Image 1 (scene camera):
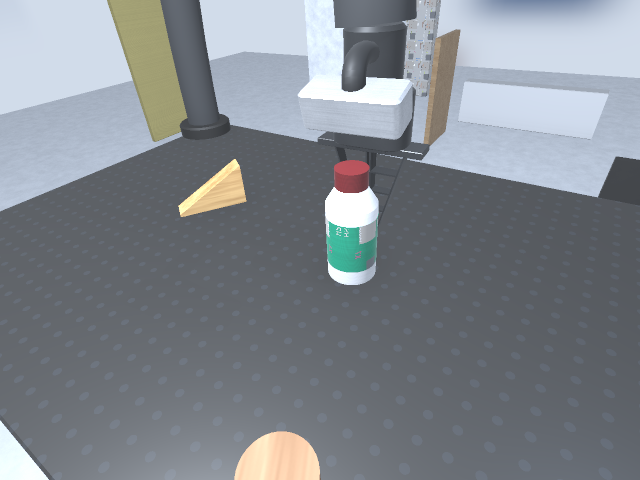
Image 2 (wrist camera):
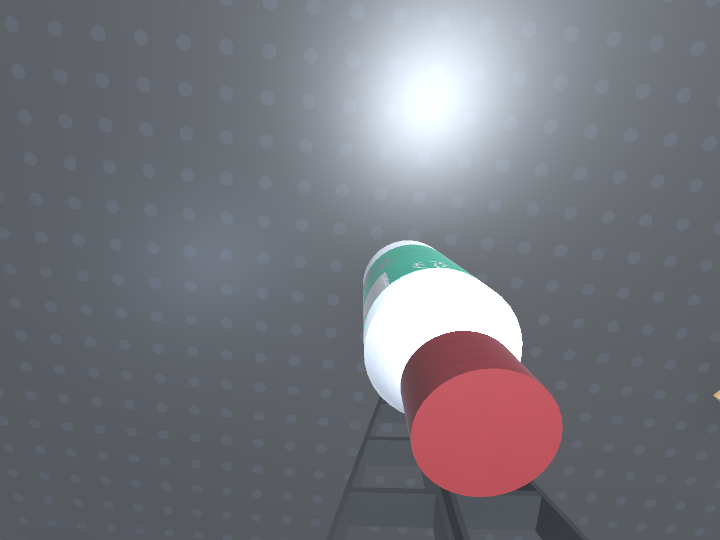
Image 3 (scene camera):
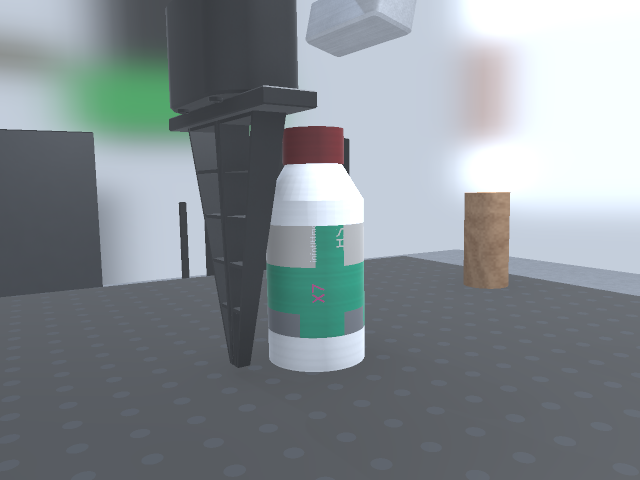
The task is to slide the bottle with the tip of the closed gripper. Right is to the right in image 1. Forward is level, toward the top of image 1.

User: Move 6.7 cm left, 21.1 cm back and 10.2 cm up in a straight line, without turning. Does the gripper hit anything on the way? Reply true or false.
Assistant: true
